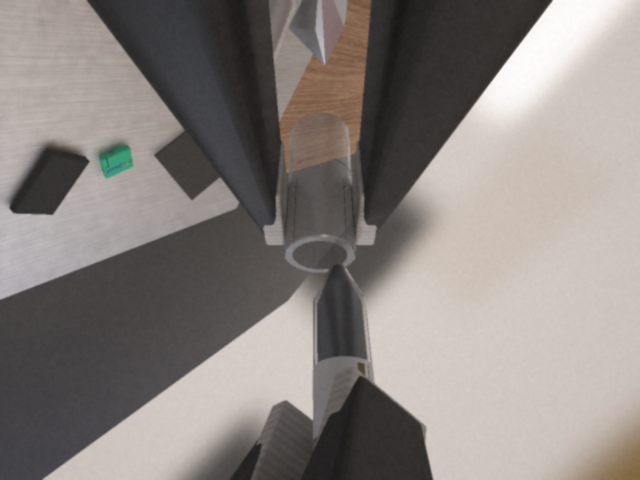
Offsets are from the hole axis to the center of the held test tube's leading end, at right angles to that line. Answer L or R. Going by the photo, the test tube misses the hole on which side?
R

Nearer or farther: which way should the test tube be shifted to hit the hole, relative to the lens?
Nearer

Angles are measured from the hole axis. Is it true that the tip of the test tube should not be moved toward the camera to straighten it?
No

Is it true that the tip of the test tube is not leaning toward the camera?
Yes

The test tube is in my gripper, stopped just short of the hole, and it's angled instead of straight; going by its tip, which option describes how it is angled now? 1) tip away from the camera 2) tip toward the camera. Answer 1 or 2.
1
